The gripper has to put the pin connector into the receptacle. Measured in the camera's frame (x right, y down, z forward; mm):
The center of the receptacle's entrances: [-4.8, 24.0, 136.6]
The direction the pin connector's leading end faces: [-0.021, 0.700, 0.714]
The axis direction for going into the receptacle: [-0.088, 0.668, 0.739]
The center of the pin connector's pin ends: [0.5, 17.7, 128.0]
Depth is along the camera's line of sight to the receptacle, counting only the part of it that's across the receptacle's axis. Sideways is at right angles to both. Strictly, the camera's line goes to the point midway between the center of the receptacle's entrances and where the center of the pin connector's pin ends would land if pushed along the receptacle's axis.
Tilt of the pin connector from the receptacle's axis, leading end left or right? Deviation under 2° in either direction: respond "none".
right
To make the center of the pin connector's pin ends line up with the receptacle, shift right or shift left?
left
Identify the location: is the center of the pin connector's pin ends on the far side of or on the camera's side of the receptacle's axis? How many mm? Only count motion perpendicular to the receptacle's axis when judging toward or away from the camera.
camera's side, 0.6 mm
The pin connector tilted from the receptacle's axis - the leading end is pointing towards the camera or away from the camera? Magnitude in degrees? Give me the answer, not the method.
towards, 2°
